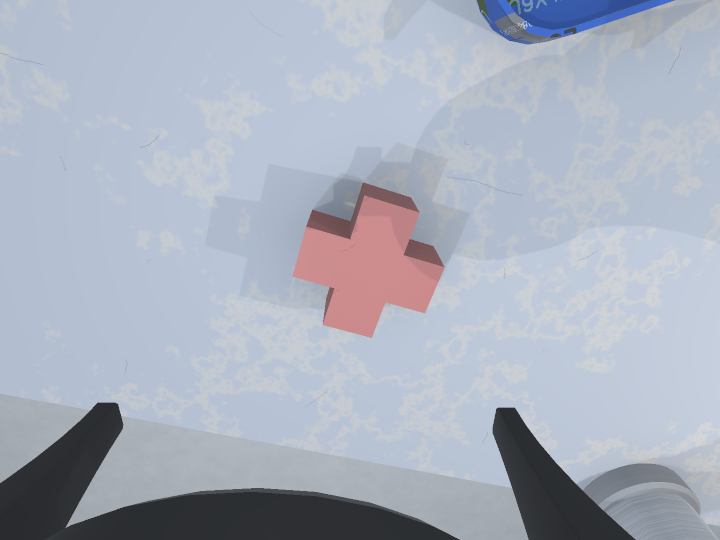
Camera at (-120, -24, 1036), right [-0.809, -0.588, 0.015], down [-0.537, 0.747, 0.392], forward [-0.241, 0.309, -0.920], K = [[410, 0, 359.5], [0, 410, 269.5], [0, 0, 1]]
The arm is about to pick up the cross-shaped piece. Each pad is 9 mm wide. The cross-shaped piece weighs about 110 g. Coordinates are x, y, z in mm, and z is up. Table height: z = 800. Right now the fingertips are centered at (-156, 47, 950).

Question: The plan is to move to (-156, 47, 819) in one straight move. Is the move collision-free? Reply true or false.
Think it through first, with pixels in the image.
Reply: Path of the gripper's tip: (309, 416) to (332, 248)
Height above the table: 150 mm to 19 mm
After 117 mm, a finger hits the cross-shaped piece at (424, 261).
Answer: false
